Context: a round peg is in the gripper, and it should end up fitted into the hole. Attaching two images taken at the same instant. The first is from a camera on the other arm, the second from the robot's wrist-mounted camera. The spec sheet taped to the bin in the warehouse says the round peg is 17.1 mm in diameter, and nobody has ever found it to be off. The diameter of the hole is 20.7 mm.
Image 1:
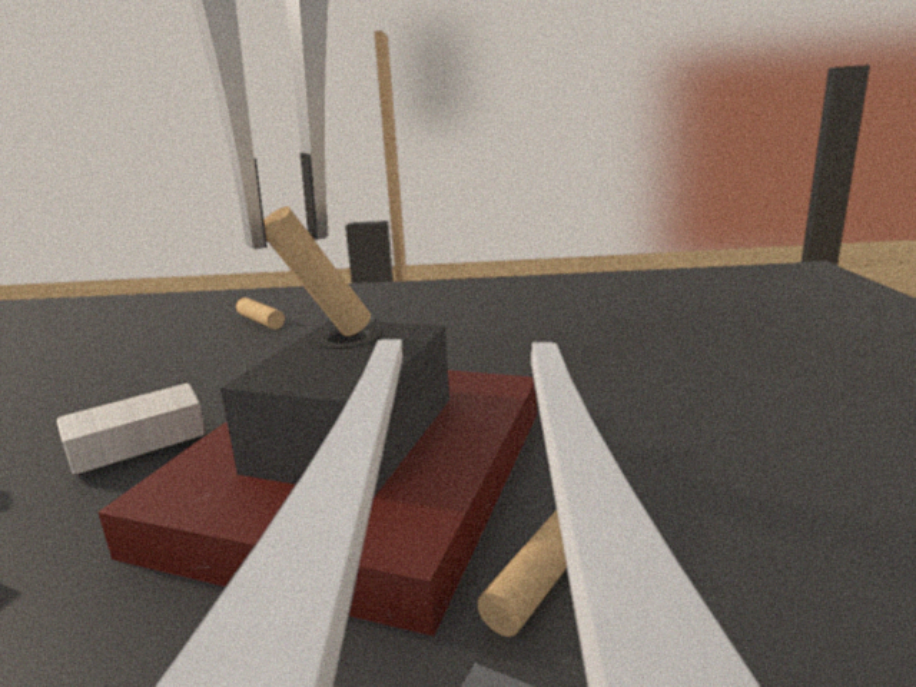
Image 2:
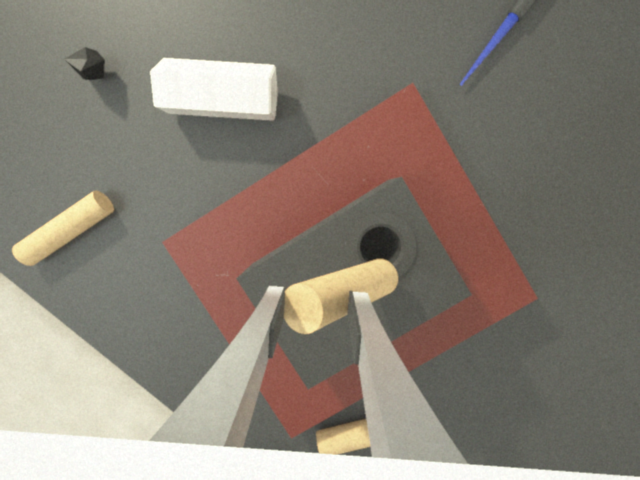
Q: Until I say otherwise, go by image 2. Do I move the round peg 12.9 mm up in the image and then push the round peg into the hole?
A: No. Swing the round peg's rear end 31° right, pivoting on its tip. Then make that move, and slide it straight in.
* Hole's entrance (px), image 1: (346, 335)
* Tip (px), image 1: (355, 323)
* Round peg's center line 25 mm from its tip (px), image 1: (327, 286)
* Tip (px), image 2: (380, 277)
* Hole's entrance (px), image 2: (380, 247)
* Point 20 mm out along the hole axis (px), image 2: (386, 253)
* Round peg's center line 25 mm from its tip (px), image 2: (356, 286)
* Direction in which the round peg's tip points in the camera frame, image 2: [0.54, -0.08, 0.84]
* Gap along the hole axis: 9.8 mm
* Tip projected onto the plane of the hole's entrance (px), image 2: (378, 273)
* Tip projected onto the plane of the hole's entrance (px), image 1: (358, 341)
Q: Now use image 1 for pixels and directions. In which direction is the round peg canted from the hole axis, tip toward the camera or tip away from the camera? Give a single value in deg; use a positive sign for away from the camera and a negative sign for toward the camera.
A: 15
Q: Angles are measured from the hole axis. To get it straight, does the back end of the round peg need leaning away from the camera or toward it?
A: Away from the camera
